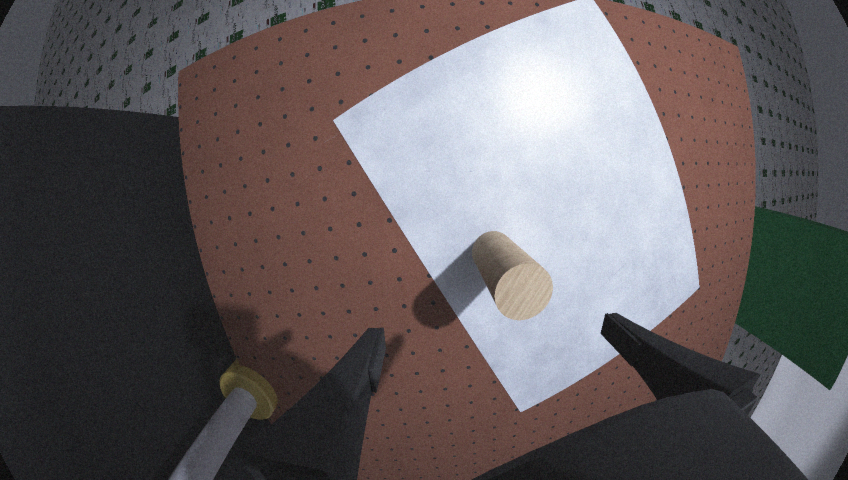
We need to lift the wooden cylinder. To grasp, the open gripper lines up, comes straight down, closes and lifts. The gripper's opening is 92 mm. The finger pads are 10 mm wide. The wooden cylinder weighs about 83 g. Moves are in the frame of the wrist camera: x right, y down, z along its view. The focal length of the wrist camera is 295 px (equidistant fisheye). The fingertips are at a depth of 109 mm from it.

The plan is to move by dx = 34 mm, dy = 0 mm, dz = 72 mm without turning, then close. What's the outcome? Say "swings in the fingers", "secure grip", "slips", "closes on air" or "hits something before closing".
closes on air
